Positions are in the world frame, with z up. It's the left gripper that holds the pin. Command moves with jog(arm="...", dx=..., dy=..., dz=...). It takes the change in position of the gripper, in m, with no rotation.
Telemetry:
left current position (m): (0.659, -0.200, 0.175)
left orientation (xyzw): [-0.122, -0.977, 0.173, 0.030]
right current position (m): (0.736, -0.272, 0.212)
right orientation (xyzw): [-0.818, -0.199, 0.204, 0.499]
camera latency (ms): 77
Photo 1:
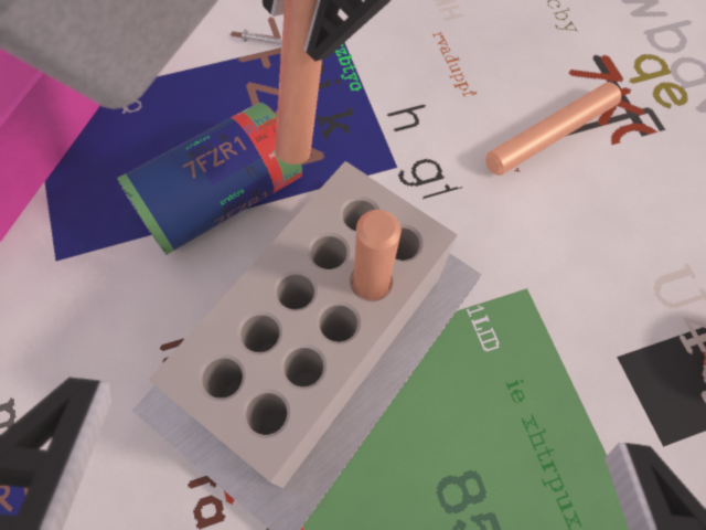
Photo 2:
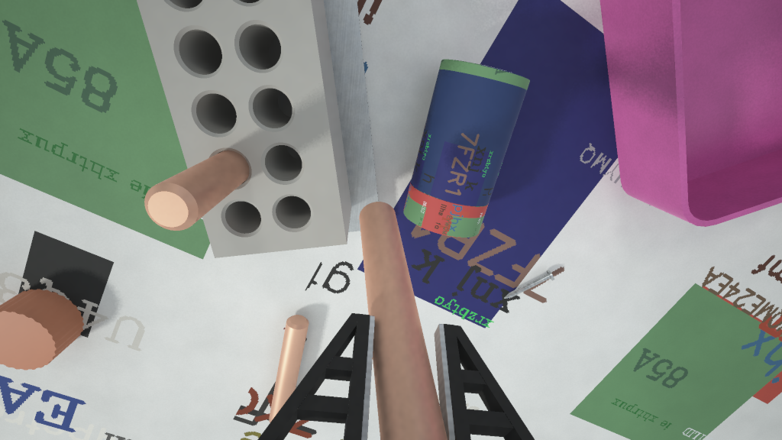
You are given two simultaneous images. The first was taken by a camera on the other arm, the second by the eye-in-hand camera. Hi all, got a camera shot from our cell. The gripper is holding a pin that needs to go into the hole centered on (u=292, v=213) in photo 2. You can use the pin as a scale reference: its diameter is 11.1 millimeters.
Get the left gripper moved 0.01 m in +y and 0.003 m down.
jog(arm="left", dx=0.000, dy=0.010, dz=-0.003)
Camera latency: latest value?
77 ms
